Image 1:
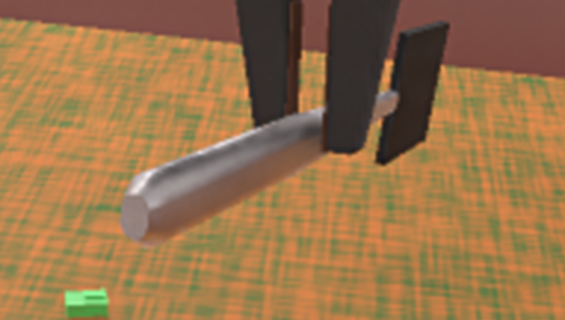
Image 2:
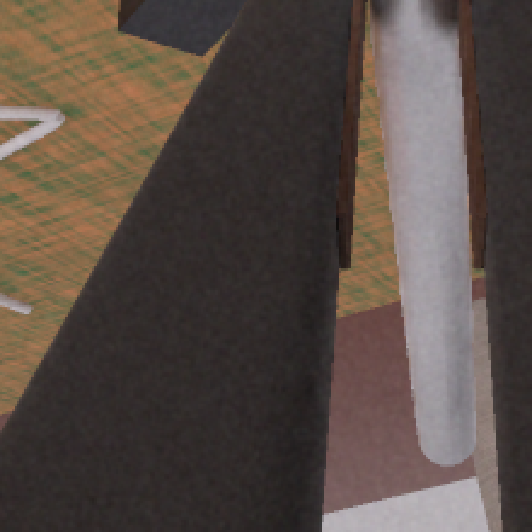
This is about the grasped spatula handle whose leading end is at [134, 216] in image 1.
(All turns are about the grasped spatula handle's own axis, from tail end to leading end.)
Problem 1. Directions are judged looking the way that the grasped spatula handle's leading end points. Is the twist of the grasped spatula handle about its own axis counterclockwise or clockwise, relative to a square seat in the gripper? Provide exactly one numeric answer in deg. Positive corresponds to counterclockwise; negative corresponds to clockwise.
8
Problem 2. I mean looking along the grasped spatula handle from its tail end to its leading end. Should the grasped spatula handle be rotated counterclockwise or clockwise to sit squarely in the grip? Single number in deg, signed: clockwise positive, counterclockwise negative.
8
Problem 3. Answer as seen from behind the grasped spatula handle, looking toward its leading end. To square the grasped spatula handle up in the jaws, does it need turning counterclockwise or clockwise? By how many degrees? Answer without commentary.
8° clockwise
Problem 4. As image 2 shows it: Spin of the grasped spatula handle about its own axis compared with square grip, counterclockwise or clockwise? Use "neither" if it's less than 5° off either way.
counterclockwise
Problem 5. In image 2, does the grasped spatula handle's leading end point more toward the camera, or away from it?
away
